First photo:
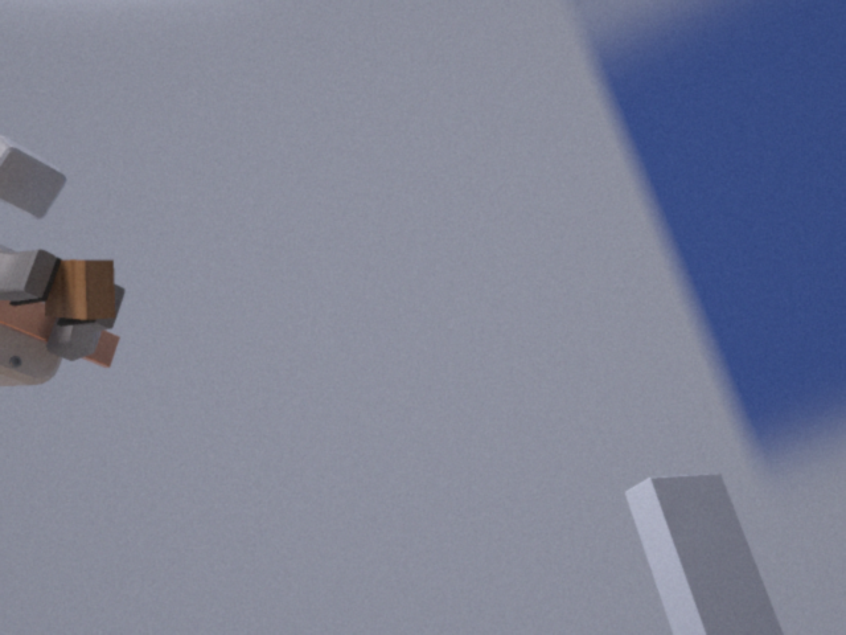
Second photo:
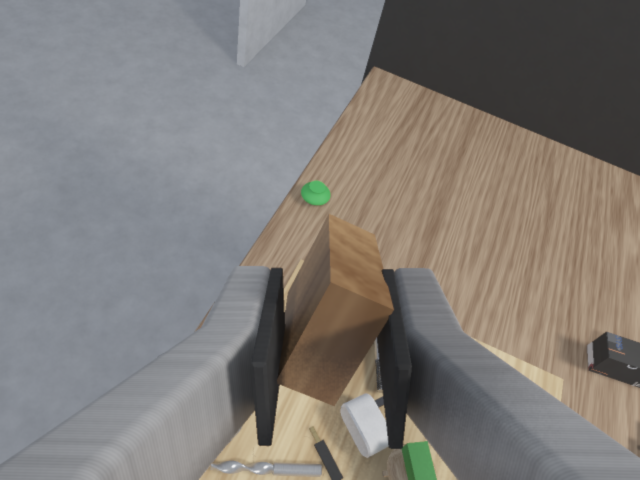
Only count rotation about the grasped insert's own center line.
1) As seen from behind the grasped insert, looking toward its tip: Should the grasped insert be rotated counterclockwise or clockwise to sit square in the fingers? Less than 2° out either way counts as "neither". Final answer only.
Counterclockwise
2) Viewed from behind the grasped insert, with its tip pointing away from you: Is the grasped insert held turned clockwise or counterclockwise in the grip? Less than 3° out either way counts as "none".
Clockwise
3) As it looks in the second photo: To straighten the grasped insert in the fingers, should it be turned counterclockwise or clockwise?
Counterclockwise
